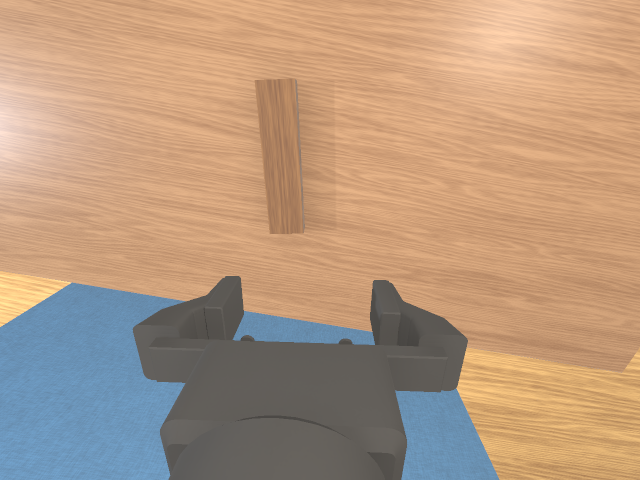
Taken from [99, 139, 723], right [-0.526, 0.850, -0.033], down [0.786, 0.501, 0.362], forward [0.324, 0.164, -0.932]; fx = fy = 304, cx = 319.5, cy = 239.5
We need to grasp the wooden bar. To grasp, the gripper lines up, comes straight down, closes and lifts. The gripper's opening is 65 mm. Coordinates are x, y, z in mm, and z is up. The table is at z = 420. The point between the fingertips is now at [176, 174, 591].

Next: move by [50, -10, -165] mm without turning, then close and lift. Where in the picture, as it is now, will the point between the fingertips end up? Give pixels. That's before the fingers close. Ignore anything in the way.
[285, 243]

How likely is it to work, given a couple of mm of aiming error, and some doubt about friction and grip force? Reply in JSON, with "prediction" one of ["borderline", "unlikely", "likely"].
{"prediction": "unlikely"}
